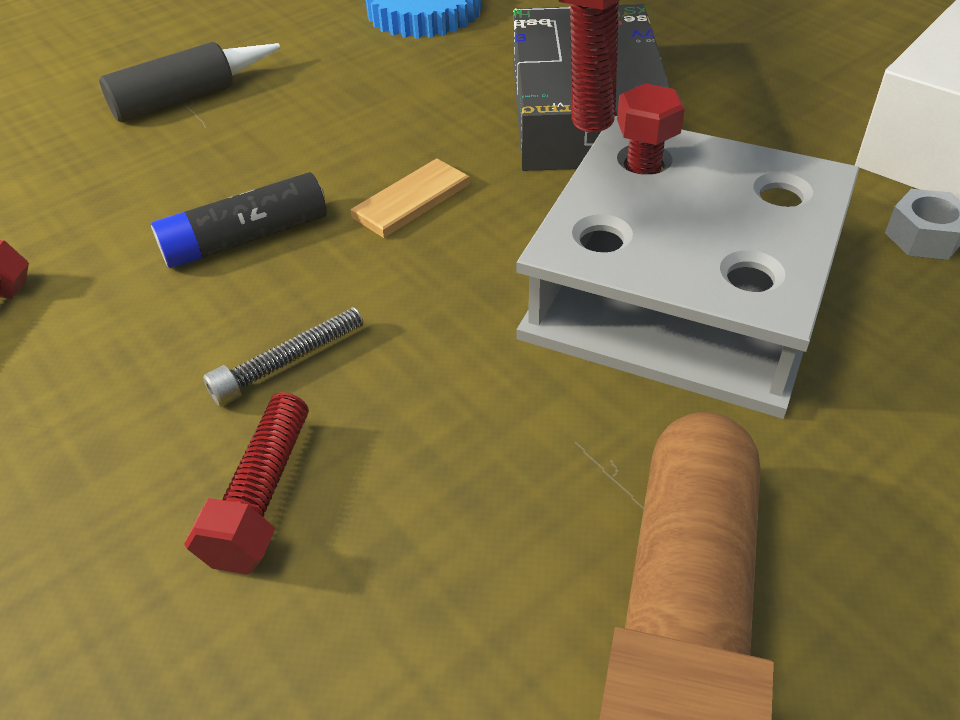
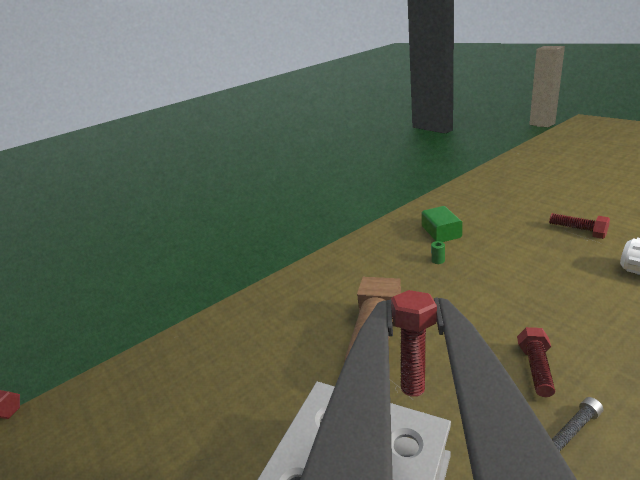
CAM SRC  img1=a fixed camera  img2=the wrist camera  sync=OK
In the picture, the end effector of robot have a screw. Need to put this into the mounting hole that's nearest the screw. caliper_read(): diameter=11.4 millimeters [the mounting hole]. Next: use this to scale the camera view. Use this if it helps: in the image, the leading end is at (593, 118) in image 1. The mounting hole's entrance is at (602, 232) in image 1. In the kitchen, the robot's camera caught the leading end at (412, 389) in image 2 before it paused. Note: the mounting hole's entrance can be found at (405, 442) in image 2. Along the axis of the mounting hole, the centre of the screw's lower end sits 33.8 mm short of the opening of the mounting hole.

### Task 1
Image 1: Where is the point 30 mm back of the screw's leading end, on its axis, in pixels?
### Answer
(594, 0)
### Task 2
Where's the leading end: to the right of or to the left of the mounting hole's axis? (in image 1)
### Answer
Left
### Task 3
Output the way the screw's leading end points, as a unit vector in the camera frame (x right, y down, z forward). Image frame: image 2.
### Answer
[0.07, 0.93, 0.37]
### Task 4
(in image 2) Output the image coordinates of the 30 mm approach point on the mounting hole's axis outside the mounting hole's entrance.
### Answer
(402, 398)
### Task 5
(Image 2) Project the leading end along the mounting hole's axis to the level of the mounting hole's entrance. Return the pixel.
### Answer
(415, 440)
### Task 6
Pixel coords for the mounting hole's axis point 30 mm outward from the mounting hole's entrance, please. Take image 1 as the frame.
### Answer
(611, 130)
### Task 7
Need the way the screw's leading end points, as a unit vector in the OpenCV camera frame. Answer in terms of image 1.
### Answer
[0.10, 0.57, 0.82]
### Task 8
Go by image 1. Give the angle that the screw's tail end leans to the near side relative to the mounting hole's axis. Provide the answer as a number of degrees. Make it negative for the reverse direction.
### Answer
9
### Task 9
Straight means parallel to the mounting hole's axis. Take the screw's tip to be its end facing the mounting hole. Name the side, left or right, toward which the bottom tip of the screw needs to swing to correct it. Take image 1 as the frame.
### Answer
left
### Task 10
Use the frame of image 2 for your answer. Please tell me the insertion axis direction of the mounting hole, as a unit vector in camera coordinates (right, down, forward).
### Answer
[0.14, 0.86, 0.50]
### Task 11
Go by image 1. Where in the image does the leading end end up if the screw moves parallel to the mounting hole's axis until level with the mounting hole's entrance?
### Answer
(585, 236)
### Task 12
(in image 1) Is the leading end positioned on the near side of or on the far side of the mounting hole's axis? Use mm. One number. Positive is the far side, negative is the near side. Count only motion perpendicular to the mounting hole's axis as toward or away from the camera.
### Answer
-2
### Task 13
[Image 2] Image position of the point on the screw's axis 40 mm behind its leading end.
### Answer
(413, 305)
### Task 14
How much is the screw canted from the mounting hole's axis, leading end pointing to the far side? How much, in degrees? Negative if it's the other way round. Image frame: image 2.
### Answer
-9
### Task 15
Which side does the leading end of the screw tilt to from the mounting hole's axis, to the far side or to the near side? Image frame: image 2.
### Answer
Near side
